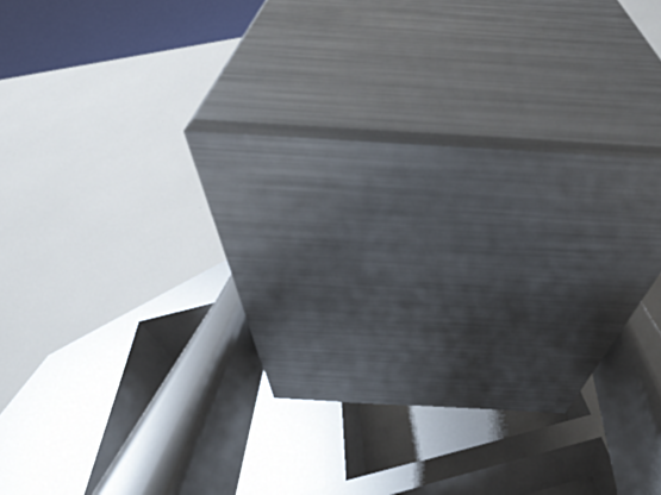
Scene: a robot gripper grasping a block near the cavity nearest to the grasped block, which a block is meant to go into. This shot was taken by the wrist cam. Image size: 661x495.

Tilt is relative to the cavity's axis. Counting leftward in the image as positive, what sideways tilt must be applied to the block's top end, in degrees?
11.1°

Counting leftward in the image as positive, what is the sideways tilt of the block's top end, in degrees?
-11.1°

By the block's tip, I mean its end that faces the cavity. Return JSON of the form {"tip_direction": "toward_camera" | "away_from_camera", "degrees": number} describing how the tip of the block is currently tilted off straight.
{"tip_direction": "away_from_camera", "degrees": 4.4}

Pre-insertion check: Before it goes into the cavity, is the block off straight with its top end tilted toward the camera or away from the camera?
Its top end is tilted 4.4° toward the camera.

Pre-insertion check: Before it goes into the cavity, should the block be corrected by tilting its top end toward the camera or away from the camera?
Its top end should be tilted 4.4° away from the camera.

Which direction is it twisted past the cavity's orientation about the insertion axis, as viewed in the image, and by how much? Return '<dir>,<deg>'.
clockwise,12.1

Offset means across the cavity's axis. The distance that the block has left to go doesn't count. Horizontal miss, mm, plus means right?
-2.2 mm

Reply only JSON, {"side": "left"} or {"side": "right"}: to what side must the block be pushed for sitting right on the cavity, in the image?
{"side": "right"}

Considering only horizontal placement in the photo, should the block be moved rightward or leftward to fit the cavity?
It should be moved rightward.

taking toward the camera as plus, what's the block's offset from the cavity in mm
+2.2 mm

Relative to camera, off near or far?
Near
